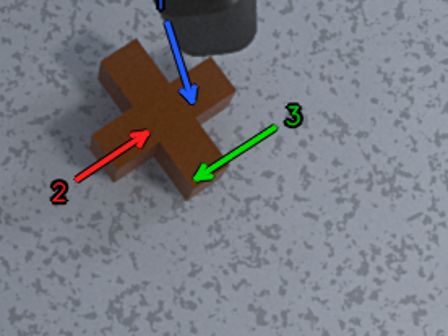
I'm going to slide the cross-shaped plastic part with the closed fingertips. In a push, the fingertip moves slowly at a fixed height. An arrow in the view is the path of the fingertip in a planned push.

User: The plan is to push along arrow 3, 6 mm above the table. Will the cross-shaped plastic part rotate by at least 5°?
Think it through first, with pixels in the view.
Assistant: The push goes from (274, 127) to (196, 178).
In the view, it goes mostly left.
The center of mass is at (161, 120). Projected to the push's height, it's at (159, 125).
The push's line passes below the center of mass.
Pushing left, below the center of mass, turns it clockwise.
Answer: Yes.
